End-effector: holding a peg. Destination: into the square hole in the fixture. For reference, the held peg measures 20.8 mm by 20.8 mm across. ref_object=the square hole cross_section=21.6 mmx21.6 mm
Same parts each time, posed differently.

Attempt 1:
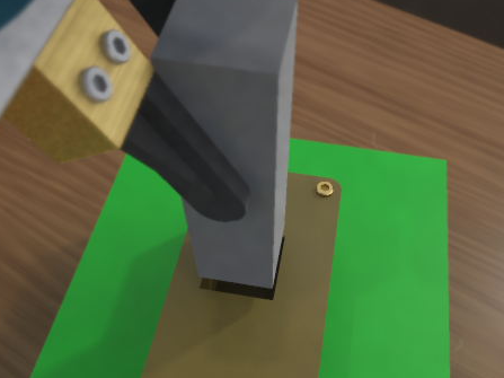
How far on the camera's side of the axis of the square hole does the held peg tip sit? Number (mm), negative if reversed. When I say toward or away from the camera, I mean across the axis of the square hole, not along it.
0.0
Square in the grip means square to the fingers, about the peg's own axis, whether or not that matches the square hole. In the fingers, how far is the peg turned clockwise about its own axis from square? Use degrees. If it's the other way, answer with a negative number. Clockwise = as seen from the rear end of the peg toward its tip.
0
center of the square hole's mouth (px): (243, 261)

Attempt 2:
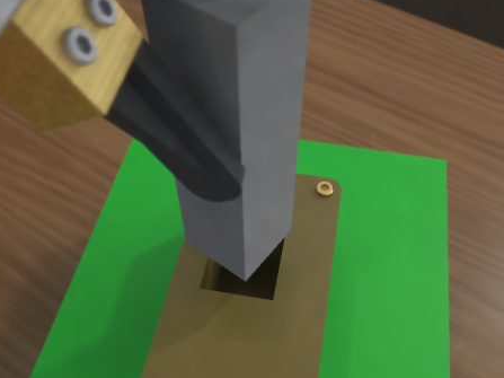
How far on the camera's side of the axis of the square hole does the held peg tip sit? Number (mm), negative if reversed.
-1.6
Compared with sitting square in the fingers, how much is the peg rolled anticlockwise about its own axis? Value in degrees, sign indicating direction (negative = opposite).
-27
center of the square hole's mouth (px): (243, 261)

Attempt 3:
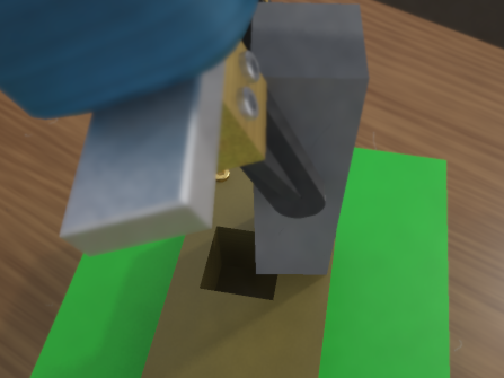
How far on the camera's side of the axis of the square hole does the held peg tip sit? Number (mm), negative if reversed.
-6.3
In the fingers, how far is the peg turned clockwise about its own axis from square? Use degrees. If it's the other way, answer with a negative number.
0
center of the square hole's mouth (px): (243, 261)

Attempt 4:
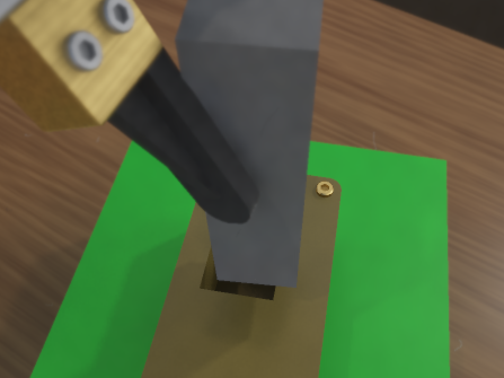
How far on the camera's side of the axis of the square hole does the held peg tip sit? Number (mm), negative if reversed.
4.0
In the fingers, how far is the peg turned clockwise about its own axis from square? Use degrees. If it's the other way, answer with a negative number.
-15
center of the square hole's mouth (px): (243, 261)

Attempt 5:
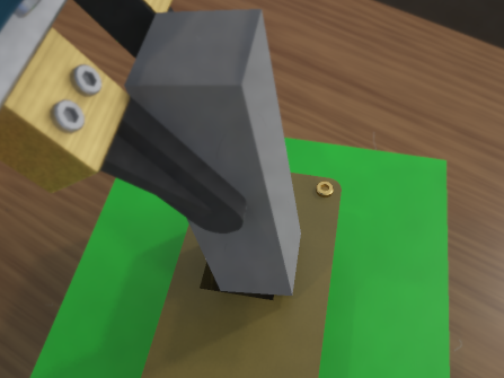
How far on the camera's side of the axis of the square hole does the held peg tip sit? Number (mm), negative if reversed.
1.3
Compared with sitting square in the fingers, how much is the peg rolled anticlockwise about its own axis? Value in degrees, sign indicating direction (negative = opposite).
0
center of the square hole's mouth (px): (243, 261)

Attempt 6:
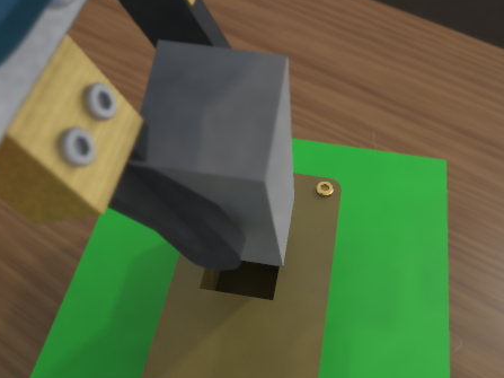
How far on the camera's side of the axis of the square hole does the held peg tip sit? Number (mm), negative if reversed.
-6.4
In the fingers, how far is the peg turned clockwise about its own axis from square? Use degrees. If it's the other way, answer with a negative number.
0
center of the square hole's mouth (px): (243, 261)

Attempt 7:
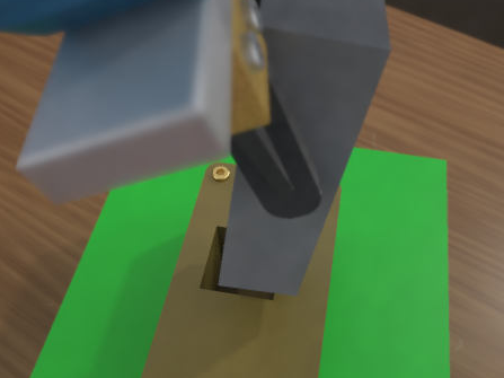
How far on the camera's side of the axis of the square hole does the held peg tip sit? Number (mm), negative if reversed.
5.4
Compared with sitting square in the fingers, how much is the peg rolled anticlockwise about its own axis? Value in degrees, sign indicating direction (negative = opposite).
-6
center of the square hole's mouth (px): (243, 261)

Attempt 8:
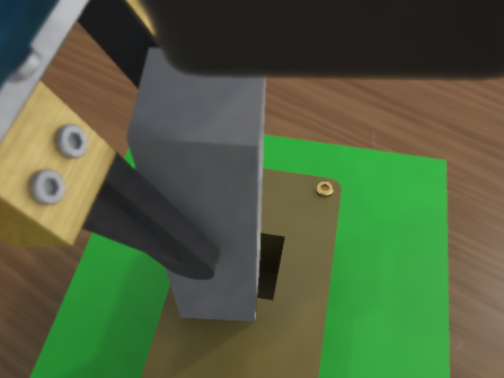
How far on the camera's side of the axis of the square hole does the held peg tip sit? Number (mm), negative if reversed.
7.2
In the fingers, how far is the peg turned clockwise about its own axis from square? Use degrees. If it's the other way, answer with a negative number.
-10
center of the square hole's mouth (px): (243, 261)
